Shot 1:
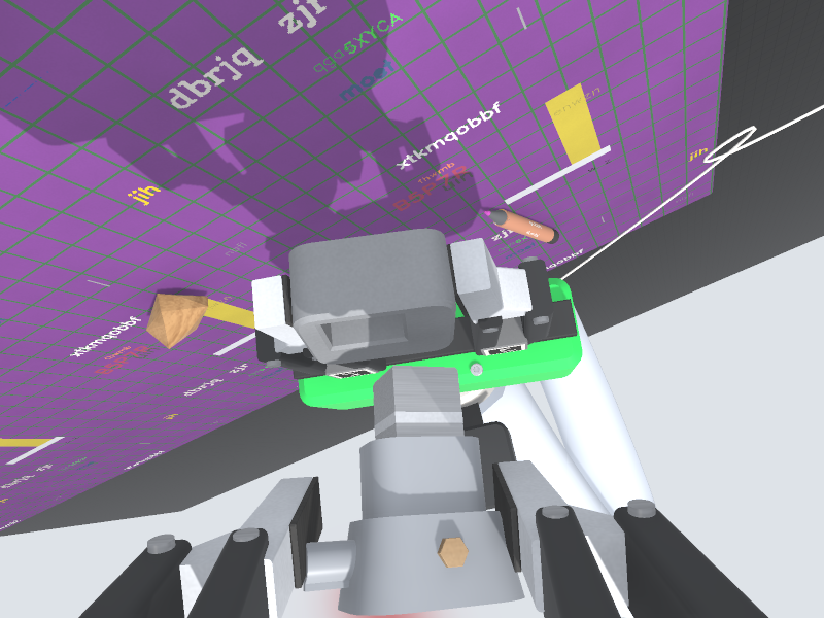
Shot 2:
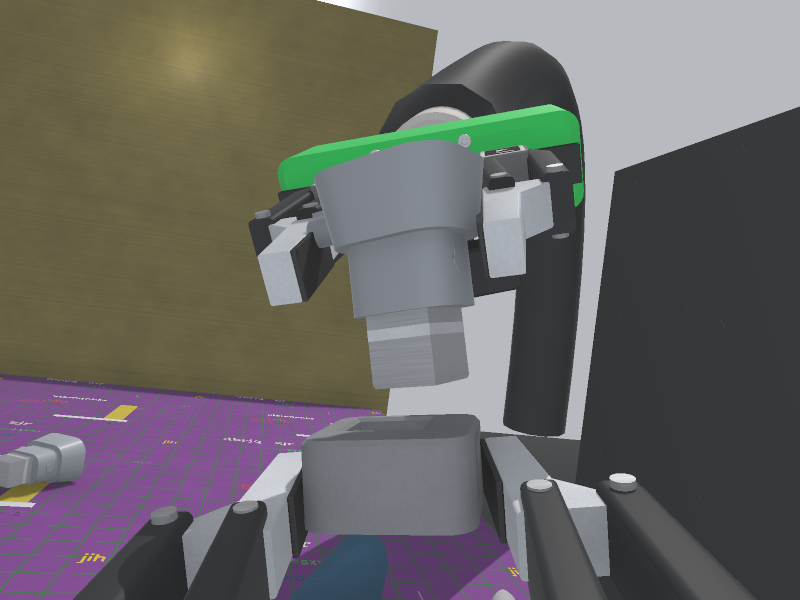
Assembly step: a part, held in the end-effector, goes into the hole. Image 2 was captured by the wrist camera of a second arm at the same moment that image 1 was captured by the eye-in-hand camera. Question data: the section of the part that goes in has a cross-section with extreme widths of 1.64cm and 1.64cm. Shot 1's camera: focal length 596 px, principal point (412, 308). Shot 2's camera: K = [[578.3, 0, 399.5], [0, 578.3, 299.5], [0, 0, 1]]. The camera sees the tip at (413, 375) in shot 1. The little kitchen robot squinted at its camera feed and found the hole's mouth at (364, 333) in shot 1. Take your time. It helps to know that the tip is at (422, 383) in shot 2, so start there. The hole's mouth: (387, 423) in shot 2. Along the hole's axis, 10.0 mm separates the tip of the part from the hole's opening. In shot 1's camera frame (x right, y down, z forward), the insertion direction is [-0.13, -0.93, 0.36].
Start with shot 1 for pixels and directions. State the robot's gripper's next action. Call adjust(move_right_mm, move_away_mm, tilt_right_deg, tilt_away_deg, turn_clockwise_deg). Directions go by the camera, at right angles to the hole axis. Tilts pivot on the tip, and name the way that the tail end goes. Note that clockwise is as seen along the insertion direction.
adjust(-10.7, -6.7, 3, 0, -22)

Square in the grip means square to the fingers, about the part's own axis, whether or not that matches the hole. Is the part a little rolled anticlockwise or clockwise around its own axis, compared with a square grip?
Clockwise

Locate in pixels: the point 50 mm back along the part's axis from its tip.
(429, 598)

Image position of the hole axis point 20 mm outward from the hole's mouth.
(373, 415)

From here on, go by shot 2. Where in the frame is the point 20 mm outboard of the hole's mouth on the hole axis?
(383, 342)

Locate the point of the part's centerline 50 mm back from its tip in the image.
(399, 174)

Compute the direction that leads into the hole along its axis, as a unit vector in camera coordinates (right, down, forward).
[0.05, 1.00, -0.06]

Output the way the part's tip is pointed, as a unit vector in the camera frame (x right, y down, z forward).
[0.11, 0.99, -0.08]

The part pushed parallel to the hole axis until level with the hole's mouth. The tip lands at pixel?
(424, 426)

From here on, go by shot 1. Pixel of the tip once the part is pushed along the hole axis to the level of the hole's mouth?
(408, 337)

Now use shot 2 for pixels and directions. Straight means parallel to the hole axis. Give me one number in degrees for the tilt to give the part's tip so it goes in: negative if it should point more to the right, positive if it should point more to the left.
+3°
